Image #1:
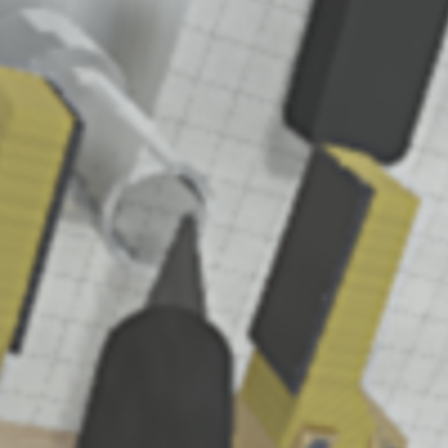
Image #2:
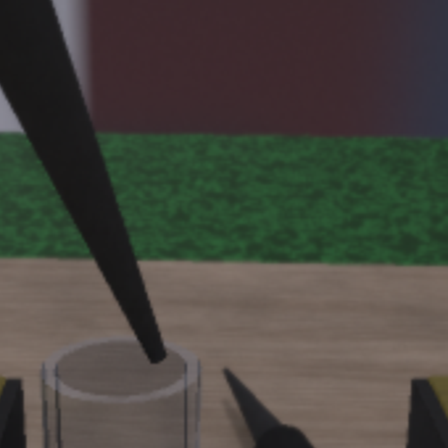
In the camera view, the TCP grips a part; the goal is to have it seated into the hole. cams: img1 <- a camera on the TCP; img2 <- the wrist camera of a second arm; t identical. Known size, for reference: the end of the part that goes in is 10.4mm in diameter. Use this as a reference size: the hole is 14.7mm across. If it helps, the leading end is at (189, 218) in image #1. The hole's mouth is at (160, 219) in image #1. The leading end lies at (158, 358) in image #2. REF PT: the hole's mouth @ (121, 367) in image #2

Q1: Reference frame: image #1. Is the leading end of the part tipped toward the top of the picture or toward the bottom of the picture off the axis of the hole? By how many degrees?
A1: Down, 3°
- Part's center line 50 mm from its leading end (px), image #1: (168, 360)
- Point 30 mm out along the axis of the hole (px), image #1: (228, 302)
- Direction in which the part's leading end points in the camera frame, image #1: [0.00, -0.42, 0.91]
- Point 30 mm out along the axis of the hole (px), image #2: (116, 96)
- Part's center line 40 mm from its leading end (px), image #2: (11, 17)
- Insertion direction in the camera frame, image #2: [0.00, 0.95, 0.32]
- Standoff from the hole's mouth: 0.5 mm
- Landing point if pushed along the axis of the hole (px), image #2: (158, 362)
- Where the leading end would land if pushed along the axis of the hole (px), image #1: (188, 217)

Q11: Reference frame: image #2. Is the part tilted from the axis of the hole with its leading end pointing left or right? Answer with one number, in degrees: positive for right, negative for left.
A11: 21

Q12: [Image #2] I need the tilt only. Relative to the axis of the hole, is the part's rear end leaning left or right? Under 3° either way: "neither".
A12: Left
